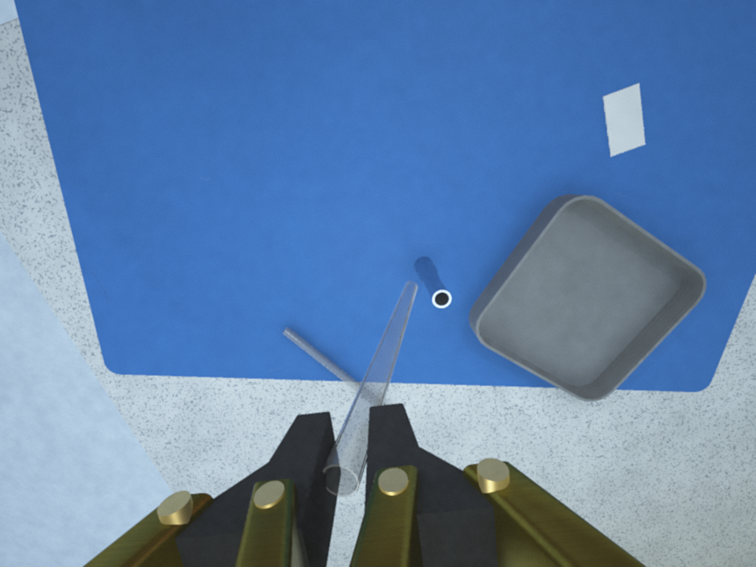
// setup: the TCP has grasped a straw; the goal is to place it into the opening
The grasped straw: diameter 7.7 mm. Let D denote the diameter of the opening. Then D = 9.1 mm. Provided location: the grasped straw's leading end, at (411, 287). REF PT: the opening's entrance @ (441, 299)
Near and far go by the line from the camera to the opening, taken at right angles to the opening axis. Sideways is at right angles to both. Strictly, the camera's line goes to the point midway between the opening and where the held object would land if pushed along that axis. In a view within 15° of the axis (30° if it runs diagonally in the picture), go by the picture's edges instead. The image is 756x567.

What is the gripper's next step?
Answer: Swing the straw's back end 10° right and 7° farther from the camera, pivoting on its tip. Shift the straw 13.9 mm right and 17.4 mm farther from the camera. Then push it straight in.

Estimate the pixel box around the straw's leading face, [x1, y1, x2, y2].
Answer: [404, 280, 417, 293]

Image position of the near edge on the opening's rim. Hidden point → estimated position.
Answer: (439, 292)

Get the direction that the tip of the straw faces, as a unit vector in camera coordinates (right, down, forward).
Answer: [0.20, -0.26, 0.94]

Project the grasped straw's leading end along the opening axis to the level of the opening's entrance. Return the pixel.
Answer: (410, 283)

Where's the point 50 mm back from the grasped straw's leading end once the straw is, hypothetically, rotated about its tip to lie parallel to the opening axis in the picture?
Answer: (422, 322)

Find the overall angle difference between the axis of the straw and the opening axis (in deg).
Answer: 12°
